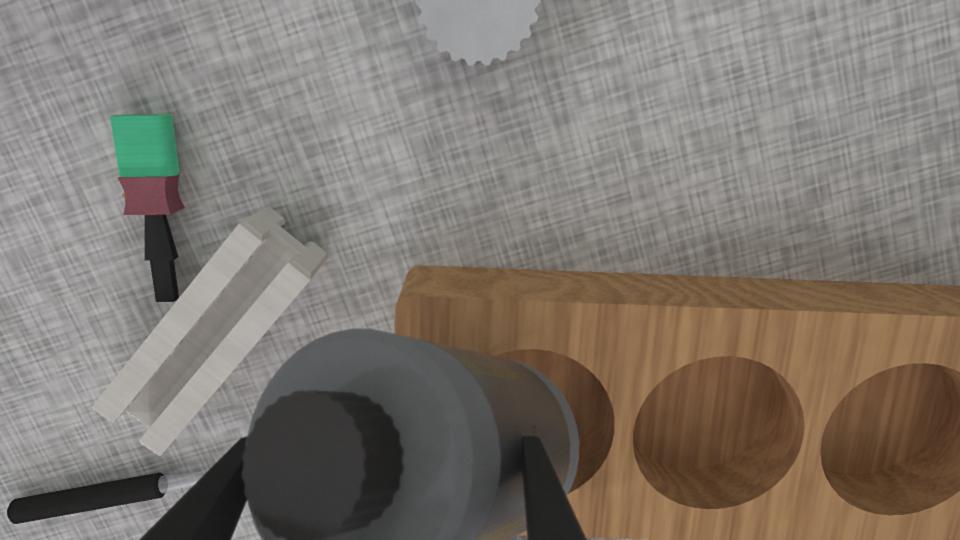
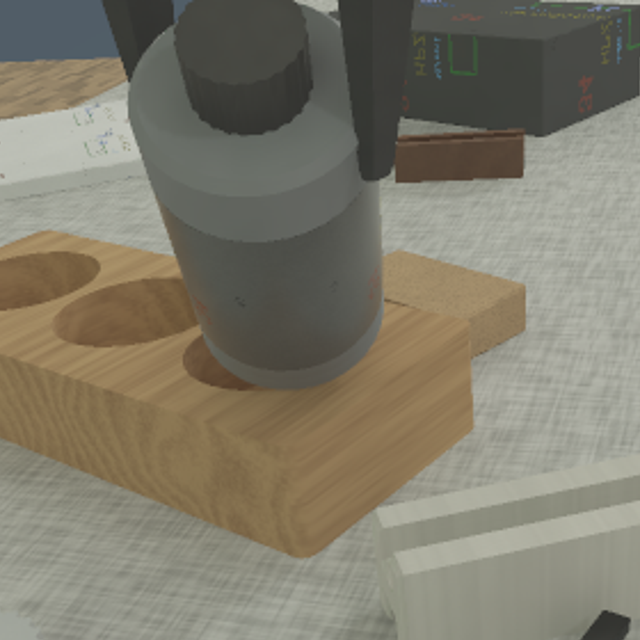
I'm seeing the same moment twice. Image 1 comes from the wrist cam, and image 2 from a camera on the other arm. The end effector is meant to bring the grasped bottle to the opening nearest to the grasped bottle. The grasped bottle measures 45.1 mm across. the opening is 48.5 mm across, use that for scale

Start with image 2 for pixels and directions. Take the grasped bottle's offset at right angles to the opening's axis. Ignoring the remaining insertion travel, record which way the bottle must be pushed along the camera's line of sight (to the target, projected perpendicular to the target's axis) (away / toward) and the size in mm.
Away, 8 mm
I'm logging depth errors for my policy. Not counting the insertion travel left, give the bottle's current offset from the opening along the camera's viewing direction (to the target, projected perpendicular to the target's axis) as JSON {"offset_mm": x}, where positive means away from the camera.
{"offset_mm": -8}
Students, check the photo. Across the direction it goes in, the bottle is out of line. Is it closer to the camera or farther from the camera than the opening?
Closer
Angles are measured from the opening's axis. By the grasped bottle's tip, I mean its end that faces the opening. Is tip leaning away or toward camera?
away
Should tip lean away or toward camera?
toward
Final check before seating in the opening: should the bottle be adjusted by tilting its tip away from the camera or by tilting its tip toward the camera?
It should be adjusted by tilting its tip 34.9° toward the camera.
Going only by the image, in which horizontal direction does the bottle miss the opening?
Rightward
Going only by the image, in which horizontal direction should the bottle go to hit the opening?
Leftward
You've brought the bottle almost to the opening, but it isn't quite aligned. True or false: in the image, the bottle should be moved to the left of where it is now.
True
